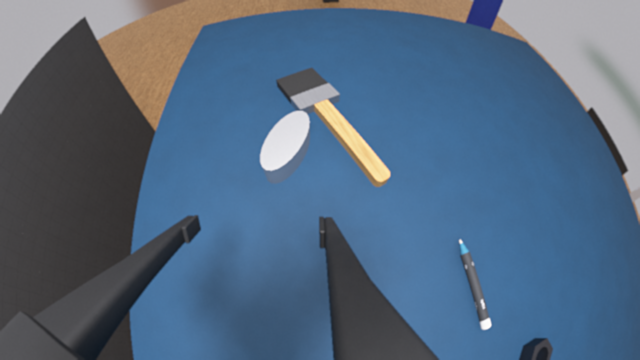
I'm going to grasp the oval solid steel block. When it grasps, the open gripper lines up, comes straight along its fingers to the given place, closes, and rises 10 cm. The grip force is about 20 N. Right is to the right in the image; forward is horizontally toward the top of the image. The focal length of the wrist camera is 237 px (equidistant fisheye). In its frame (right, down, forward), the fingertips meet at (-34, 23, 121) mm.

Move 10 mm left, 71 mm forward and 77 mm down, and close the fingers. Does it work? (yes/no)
no
